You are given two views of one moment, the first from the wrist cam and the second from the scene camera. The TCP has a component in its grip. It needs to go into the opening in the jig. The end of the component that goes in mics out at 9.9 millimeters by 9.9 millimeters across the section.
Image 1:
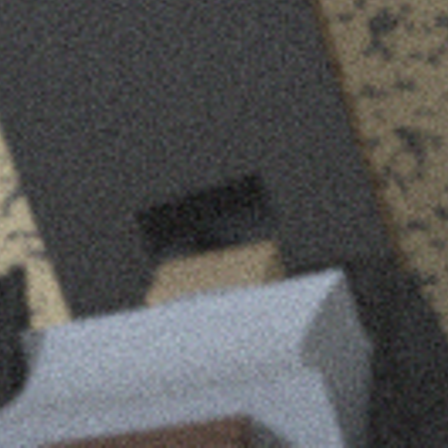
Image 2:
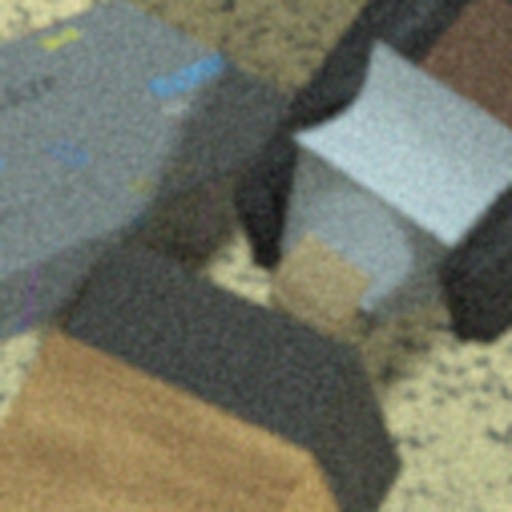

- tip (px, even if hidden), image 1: x=238, y=292
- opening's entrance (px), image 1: x=217, y=250
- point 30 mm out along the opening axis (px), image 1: x=225, y=391
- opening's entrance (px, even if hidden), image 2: x=277, y=375
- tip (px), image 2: x=297, y=327
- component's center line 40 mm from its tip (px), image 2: x=504, y=81
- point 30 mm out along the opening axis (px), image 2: x=392, y=162
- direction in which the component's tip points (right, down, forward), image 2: [-0.65, 0.73, -0.18]
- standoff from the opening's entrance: 7 mm
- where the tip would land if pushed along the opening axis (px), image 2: x=271, y=376
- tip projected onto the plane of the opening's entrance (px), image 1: x=236, y=264

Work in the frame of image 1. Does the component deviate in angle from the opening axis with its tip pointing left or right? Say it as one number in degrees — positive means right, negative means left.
11

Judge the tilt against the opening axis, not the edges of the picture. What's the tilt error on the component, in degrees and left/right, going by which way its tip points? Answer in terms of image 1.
11° right

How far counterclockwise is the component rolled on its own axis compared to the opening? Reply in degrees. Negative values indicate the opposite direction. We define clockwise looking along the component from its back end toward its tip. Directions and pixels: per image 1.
-1

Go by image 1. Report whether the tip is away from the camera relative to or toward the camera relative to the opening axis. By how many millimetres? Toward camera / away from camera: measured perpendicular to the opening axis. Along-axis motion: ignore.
away, 2 mm

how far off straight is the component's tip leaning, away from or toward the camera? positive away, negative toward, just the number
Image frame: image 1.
-4°

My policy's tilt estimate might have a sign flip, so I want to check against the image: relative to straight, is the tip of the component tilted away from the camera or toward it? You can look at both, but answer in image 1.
The tip is tilted toward the camera.
